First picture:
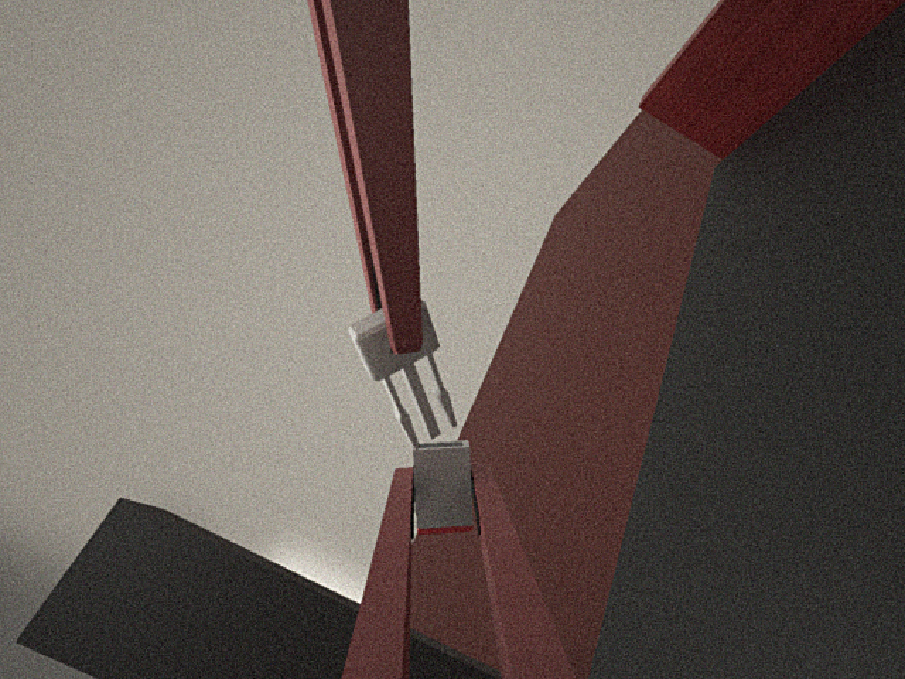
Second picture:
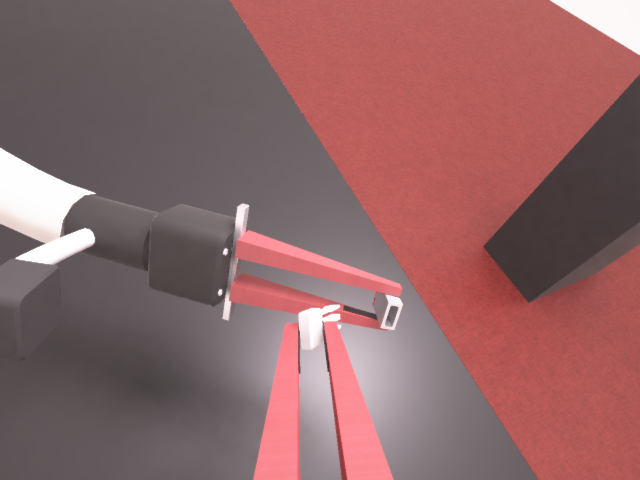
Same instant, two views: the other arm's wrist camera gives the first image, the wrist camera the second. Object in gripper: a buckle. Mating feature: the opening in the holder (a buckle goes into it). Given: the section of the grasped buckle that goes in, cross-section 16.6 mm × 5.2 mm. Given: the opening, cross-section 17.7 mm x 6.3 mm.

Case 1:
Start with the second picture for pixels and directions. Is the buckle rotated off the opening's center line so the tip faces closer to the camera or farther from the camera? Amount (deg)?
Farther, 29°
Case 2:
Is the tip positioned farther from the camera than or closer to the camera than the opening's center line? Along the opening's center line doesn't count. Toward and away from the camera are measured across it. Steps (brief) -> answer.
The second picture: tip at [336, 316], opening at [391, 316]
The first picture: tip at [433, 433], opening at [441, 445]
Let g be the gap along the axis, d the offset away from the second picture's camera, and s the offset to the right in the second picture
s ≈ -36.2 mm
In the second picture it looks -12.5 mm out along the axis: 0.59 g + 0.81 d + 0.09 s = -12.5
In the first picture it looks 3.7 mm out along the axis: 0.97 g + 0.13 d + 0.23 s = 3.7
Solving: g = 15.4 mm, d = -22.7 mm
So: Closer
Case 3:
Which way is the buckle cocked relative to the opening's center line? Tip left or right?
Right
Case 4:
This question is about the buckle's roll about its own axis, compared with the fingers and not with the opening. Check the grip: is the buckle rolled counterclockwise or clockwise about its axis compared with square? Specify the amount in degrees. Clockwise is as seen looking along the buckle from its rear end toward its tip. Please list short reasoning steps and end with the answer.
Across its tip, its midline runs from [335, 304] to [337, 327]
Square in the fingers, that would run from [336, 304] to [337, 327]
So it's rolled about 1° counterclockwise
So: Counterclockwise, 1°
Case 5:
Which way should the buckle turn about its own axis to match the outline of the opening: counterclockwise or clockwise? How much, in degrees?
Clockwise, 21°
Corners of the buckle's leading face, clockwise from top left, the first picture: [408, 440], [450, 416], [457, 425], [415, 450]
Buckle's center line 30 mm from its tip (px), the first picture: [404, 359]
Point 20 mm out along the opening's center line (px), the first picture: [438, 394]
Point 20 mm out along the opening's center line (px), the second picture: [398, 333]
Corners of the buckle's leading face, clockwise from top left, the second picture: [332, 304], [339, 304], [341, 327], [333, 327]
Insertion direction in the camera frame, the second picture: [-0.04, -0.36, 0.93]
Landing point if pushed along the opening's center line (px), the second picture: [334, 303]
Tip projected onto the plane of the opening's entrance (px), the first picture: [435, 482]
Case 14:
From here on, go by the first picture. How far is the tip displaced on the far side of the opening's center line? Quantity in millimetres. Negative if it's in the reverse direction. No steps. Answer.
-42.6
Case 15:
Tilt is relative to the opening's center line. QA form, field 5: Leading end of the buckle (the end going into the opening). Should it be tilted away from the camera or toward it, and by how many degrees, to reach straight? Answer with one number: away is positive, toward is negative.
-33°
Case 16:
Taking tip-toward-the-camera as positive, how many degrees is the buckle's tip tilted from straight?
-33 degrees
